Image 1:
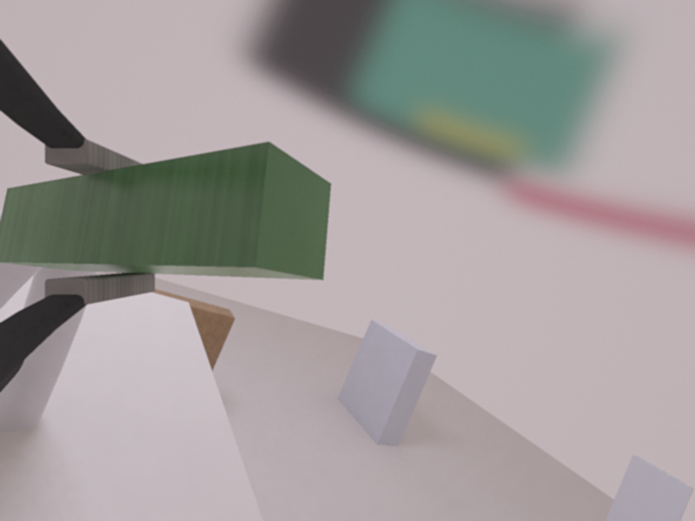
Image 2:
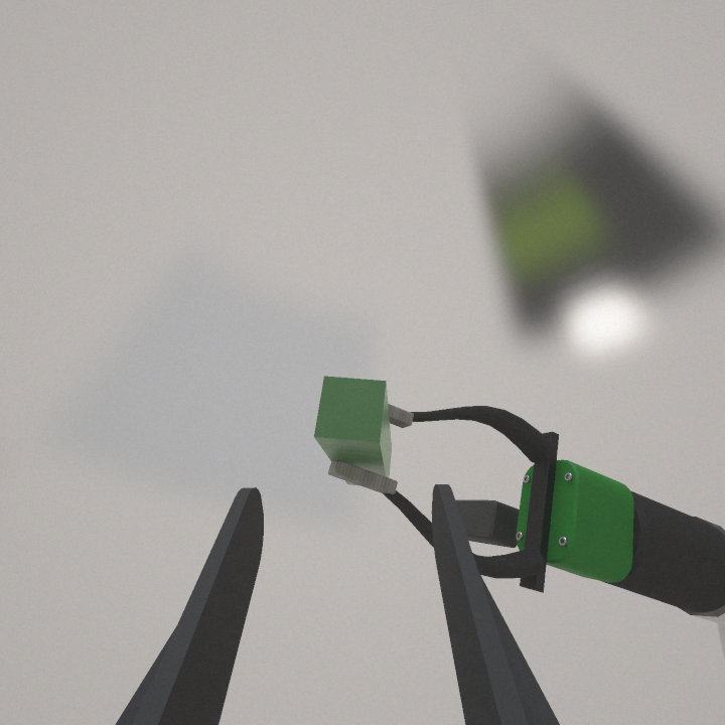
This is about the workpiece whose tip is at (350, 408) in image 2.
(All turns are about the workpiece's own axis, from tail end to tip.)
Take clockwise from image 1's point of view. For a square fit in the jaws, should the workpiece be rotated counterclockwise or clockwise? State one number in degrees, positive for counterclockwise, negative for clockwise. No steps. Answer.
+9
